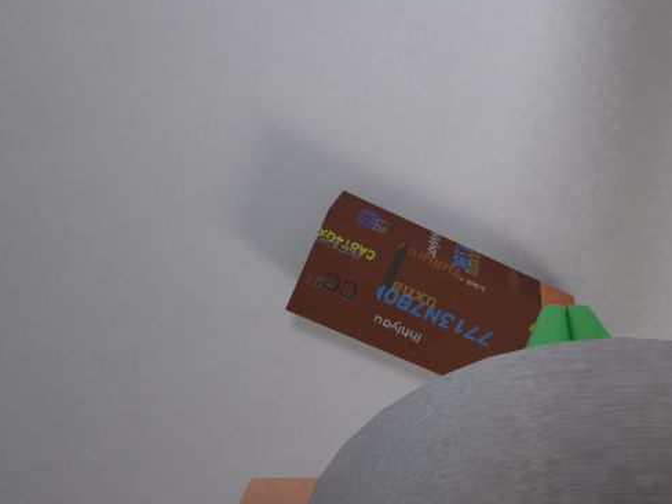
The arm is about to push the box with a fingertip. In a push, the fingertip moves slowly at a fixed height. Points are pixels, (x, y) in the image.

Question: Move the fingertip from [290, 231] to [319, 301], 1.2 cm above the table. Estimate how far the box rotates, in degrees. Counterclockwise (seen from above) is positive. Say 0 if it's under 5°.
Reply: 18
